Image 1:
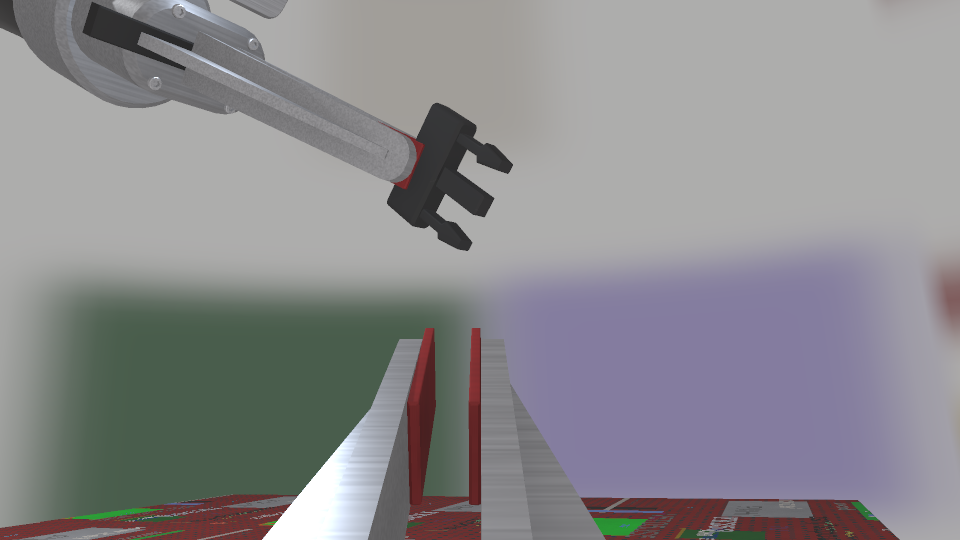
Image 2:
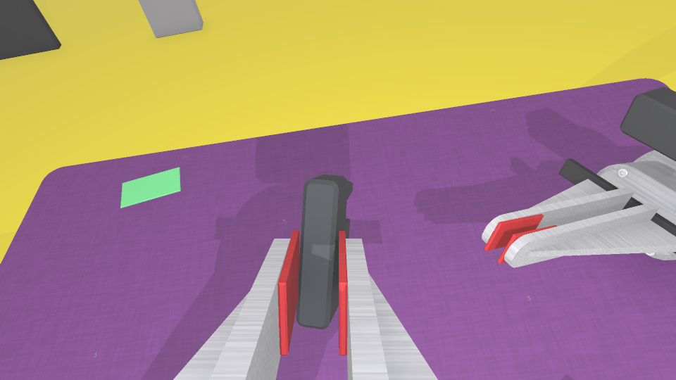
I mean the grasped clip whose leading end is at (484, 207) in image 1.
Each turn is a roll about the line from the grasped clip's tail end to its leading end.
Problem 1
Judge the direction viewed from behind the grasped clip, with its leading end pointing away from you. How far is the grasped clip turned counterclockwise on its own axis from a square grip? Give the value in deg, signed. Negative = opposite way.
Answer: -4
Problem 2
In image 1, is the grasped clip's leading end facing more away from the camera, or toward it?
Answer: Toward
